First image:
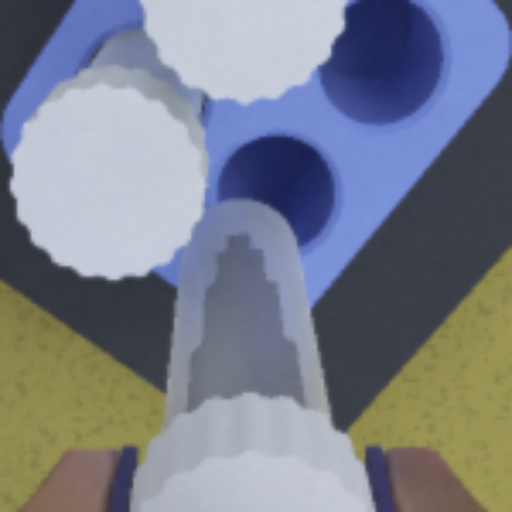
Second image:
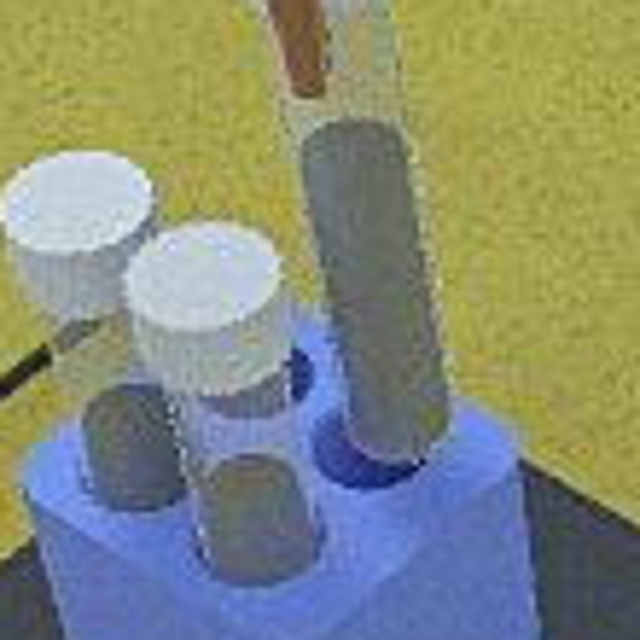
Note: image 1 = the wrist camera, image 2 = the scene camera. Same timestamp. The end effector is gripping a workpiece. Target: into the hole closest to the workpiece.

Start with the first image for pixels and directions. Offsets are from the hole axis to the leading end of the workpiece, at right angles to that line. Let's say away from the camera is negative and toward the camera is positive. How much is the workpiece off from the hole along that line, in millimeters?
-6.9 mm
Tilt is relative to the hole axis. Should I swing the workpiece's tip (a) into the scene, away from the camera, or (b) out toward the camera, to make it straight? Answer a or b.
b
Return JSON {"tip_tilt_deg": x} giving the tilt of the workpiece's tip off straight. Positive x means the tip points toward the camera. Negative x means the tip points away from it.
{"tip_tilt_deg": -2}
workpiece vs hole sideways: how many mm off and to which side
6.0 mm, left
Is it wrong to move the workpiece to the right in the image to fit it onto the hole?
No
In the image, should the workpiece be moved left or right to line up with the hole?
Right
